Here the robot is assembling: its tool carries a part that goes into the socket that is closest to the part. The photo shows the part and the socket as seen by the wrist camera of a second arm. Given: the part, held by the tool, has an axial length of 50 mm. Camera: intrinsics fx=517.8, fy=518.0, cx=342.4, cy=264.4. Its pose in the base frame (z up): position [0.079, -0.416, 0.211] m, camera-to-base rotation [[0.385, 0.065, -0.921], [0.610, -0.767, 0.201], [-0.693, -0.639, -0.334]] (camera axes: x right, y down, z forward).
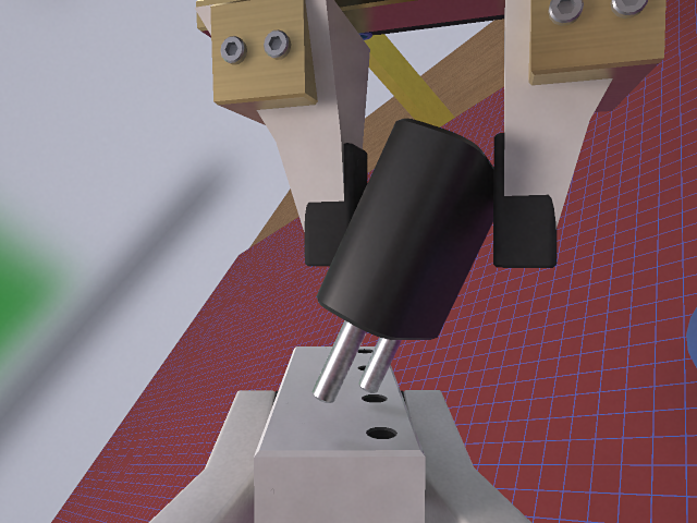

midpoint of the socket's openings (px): (377, 414)
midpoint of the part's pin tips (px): (346, 393)
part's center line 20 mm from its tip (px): (390, 300)
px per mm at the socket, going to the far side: 1.8
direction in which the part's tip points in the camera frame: [-0.41, 0.91, 0.09]
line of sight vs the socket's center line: 70°
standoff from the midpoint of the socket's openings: 4.9 mm
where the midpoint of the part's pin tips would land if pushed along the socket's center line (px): (346, 418)
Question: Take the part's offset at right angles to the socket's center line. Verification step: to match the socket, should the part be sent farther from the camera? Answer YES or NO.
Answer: YES
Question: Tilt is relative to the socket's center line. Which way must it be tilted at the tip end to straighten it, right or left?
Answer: right
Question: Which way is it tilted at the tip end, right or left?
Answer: left
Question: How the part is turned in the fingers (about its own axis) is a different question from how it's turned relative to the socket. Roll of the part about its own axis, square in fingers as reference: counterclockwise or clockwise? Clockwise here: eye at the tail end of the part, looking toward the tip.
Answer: clockwise
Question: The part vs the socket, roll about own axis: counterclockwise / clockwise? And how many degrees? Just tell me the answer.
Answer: clockwise, 31°
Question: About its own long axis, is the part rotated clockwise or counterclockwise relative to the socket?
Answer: clockwise
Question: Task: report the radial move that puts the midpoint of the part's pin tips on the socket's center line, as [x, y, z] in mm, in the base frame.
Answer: [0.4, 4.4, -4.9]
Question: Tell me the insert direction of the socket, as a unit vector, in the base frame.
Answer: [0.00, -0.75, -0.66]
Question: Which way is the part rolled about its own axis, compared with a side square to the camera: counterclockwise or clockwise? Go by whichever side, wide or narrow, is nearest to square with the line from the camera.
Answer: clockwise
